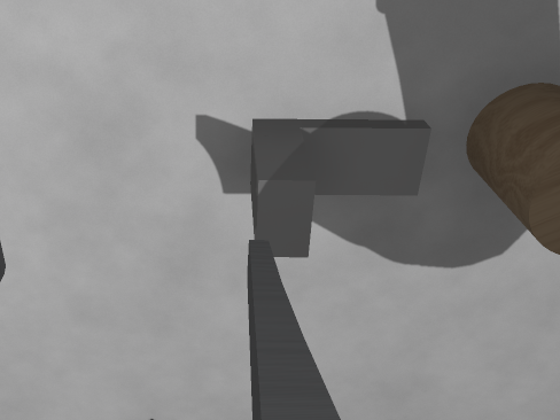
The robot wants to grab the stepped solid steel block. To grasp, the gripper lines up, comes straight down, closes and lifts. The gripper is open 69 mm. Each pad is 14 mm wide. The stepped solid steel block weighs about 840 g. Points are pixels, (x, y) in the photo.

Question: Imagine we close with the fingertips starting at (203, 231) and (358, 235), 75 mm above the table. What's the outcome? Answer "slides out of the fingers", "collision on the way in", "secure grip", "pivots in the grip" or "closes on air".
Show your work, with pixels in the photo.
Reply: Way in: clear.
Between the pads: nothing. They close 11 mm short of it.
Answer: closes on air
